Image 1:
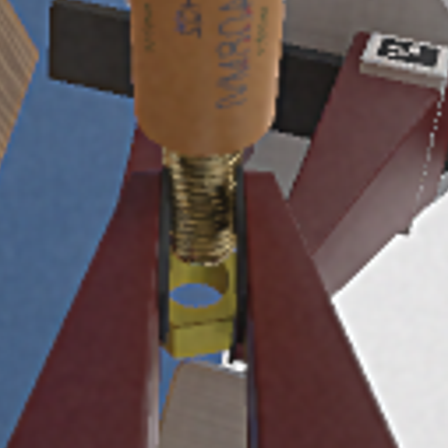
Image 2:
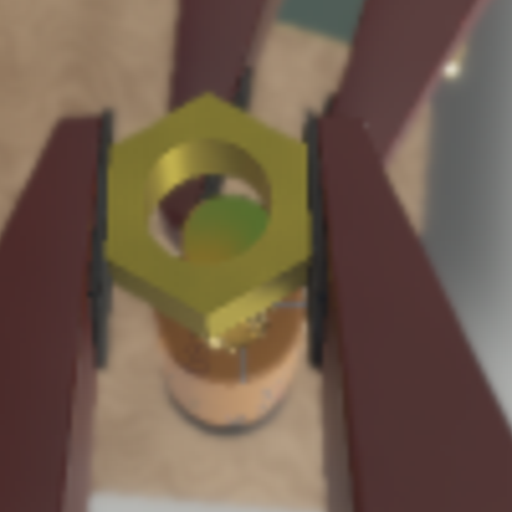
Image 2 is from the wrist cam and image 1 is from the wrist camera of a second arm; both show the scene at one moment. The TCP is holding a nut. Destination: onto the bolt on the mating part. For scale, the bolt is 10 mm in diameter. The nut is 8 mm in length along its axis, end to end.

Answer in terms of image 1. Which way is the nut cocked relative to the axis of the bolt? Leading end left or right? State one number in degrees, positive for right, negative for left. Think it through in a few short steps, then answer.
Leading end at (195, 278)
10 mm back along its center line: (193, 316)
If it were straight, that would be at (194, 316)
The difference has a component of 1.0 px left
At about 6.34 px/mm, that's 1.0 / 6.34 = 0.2 mm
Its tail end leans asin(0.2 / 10) = 1° that way, so its leading end points right
=> 1
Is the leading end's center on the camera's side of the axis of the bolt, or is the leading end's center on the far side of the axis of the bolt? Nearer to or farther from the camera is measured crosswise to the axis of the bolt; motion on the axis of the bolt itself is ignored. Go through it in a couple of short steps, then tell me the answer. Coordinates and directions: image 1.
Image 1: leading end at (195, 278), bolt at (201, 239)
Image 2: leading end at (210, 232), bolt at (231, 240)
Let g be the gap along the axis, d the offset away from image 1's camera, and s the offset to the right in image 1
s ≈ -0.7 mm
In image 1 it looks 5.8 mm out along the axis: 0.63 g - 0.77 d = 5.8
In image 2 it looks 0.6 mm out along the axis: 0.3 g - 0.92 d - 0.26 s = 0.6
Solving: g = 14.4 mm, d = 4.2 mm
=> Far side
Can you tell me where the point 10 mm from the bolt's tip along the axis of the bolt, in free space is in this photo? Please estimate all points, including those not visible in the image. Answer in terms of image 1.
(200, 283)
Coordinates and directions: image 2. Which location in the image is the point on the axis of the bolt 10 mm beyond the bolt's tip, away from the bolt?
(232, 206)
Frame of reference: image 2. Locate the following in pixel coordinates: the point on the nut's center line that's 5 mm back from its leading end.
(208, 213)
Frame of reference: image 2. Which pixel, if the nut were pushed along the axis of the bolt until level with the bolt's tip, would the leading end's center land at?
(210, 279)
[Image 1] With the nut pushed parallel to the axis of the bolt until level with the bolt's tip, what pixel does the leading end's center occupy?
(196, 216)
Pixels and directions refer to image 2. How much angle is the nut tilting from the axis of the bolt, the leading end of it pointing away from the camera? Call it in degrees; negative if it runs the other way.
0
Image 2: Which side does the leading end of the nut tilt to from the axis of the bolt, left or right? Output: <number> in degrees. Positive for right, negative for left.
1
